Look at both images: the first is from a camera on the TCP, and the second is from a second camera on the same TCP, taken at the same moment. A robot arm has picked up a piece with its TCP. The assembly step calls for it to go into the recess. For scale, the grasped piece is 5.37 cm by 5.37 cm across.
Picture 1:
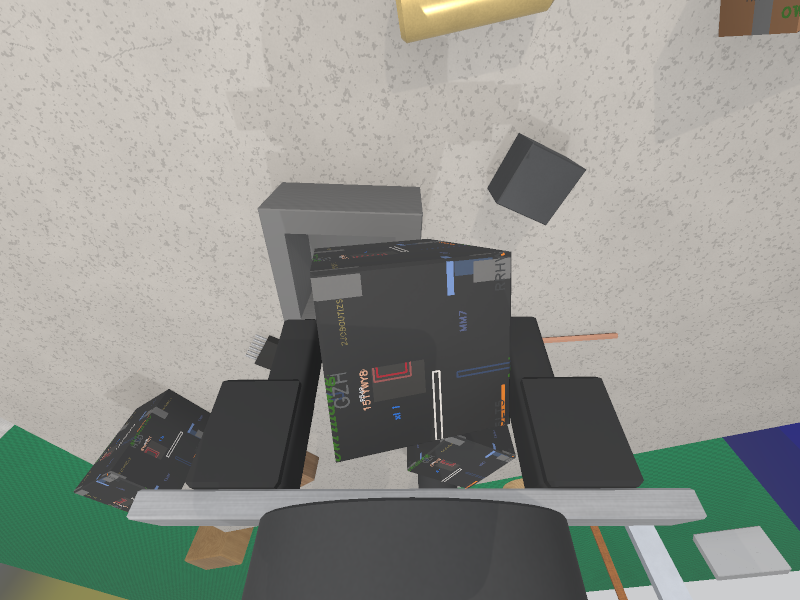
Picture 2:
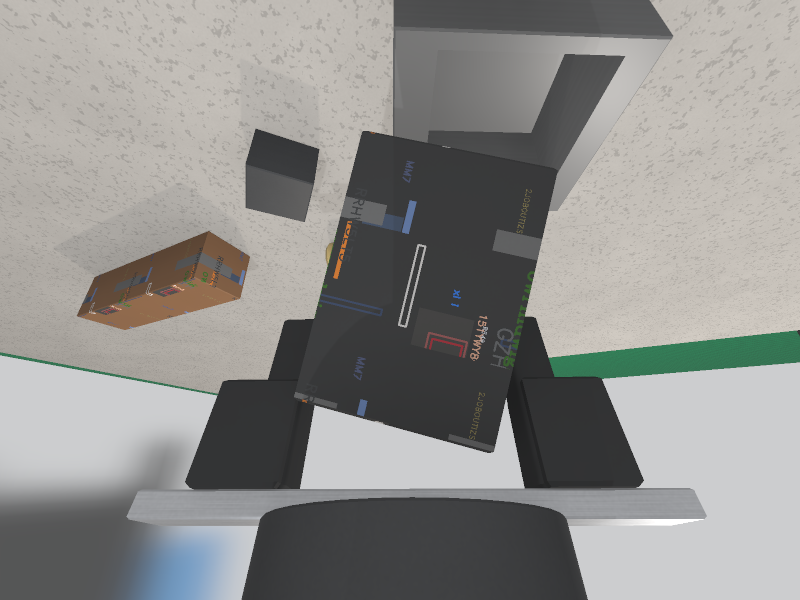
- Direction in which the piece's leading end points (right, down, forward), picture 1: [-0.23, -0.22, 0.95]
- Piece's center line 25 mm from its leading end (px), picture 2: [434, 255]
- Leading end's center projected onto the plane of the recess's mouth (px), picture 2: [447, 145]
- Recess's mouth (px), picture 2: [503, 136]
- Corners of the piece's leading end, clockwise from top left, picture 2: [366, 130], [553, 167], [506, 223], [388, 198]
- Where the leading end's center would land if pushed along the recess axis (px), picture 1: [380, 275]
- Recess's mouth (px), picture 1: [344, 281]
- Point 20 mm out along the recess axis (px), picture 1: [338, 303]
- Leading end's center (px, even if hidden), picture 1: [377, 298]
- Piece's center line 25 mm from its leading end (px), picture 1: [387, 311]
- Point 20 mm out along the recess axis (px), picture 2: [511, 176]
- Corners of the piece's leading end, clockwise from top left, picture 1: [317, 250], [425, 240], [430, 339], [330, 355]
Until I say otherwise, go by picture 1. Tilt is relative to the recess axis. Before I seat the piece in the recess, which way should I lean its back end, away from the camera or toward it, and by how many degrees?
Away from the camera, by 26 degrees.
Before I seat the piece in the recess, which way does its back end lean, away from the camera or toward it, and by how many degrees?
Toward the camera, by 26 degrees.
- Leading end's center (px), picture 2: [450, 186]
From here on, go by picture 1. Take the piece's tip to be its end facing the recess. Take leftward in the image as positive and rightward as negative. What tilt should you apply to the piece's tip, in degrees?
-8°
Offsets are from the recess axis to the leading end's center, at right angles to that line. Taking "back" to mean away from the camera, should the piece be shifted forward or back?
back
